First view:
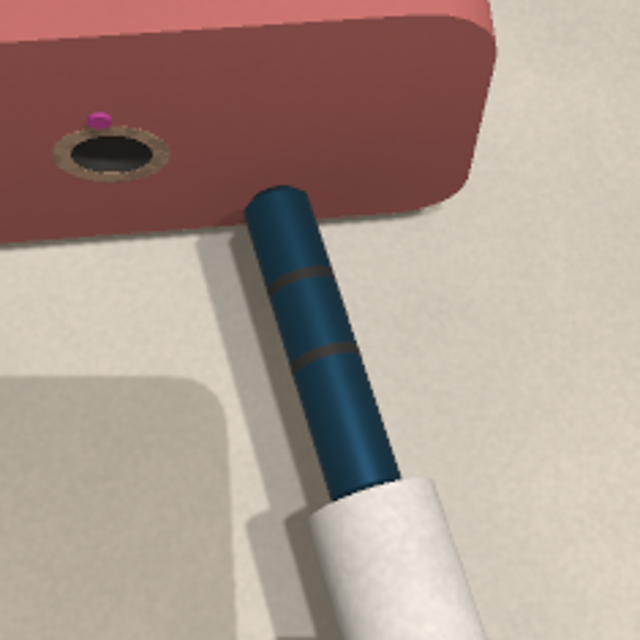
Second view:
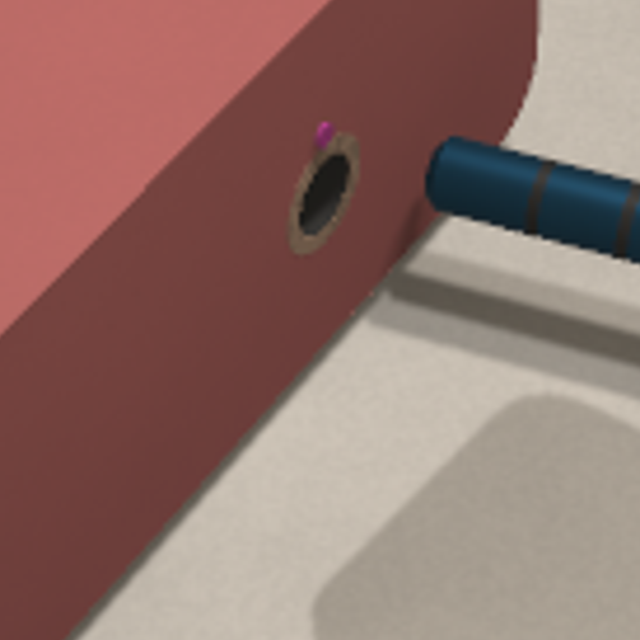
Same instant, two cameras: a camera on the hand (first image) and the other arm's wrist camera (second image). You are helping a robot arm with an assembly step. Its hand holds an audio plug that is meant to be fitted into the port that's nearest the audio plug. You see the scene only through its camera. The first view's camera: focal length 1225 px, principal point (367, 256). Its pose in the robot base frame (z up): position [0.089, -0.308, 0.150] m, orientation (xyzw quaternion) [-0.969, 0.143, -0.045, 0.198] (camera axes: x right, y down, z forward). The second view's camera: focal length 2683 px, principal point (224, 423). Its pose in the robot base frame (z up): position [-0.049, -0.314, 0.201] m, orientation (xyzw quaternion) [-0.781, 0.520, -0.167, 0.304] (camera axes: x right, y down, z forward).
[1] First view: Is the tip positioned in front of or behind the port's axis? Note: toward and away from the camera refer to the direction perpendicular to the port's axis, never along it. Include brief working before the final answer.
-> The first view: tip at (273, 197), port at (111, 154)
The second view: tip at (433, 170), port at (324, 194)
Let g be the gap along the axis, d the offset away from the first view's camera, and s the offset to the right in the first view
s ≈ 14.3 mm
In the first view it looks 4.0 mm out along the axis: 0.88 g + 0.47 d - 0.04 s = 4.0
In the second view it looks -5.5 mm across the axis (down is positive): 0.69 d - 0.72 s = -5.5
Solving: g = 1.5 mm, d = 7.0 mm
So: behind

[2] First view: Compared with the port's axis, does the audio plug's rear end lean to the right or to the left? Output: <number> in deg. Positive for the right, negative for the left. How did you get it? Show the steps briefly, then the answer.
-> Tip at (273, 197)
30 mm back along its center line: (370, 502)
If it were straight, that would be at (298, 516)
The difference has a component of 72.5 px to the right
At about 11.8 px/mm, that's 72.5 / 11.8 = 6.1 mm
Its rear end leans asin(6.1 / 30) = 12° that way, so its tip points to the left
So: 12
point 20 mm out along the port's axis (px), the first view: (116, 372)
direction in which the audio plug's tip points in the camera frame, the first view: [-0.30, -0.88, 0.37]
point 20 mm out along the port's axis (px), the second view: (547, 296)
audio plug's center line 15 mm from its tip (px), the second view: (609, 215)
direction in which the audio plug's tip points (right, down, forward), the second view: [-0.92, -0.27, 0.30]
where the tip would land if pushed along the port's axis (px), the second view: (419, 163)
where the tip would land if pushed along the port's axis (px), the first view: (272, 184)
